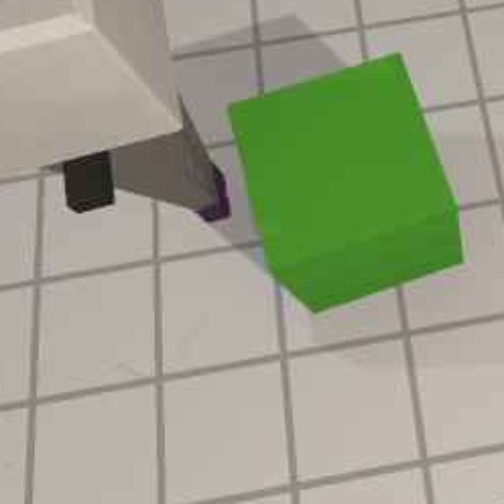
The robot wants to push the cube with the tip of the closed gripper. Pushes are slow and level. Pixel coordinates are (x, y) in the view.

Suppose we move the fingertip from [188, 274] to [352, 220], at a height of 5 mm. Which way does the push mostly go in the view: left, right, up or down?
right

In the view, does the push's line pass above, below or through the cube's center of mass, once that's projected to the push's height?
Through it

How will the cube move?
It slides along with almost no turn.
